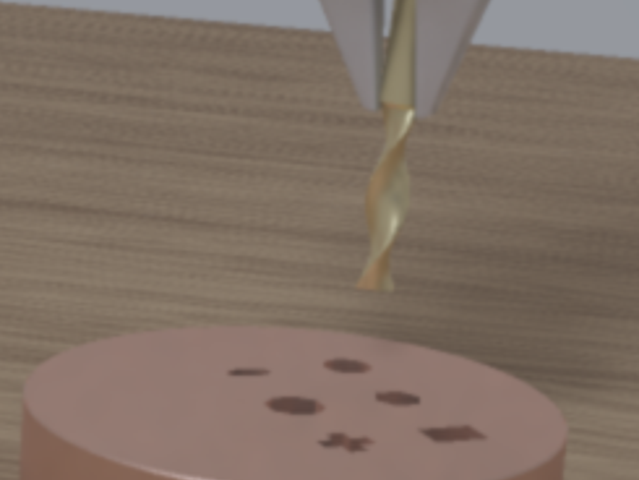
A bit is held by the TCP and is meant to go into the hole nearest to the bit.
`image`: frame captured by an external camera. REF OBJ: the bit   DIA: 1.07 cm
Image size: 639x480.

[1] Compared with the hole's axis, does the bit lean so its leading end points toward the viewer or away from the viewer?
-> toward
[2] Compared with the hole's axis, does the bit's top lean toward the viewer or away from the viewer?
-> away
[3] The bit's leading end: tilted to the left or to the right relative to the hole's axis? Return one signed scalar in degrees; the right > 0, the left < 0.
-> -3
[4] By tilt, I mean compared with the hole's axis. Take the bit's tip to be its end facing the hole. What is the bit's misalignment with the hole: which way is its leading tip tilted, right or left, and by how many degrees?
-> Left, 3 degrees
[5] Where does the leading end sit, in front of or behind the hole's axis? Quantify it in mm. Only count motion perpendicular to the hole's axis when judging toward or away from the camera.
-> Unclear from this view: somewhere between 3.0 mm behind and 13.0 mm behind. I'd look again from closer, or from another side.
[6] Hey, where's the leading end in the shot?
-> (374, 289)
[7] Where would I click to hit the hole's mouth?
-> (347, 366)
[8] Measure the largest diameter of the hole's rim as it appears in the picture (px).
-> 50 px
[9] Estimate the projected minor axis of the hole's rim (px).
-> 14 px
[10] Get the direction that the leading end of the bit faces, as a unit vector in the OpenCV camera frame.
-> [-0.13, 0.99, 0.07]
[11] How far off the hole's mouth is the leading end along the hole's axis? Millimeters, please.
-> 18.1 mm
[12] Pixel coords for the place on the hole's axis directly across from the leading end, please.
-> (353, 293)
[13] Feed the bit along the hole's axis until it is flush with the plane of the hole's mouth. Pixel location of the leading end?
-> (369, 361)
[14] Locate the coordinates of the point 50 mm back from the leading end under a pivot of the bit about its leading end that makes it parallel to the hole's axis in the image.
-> (391, 84)
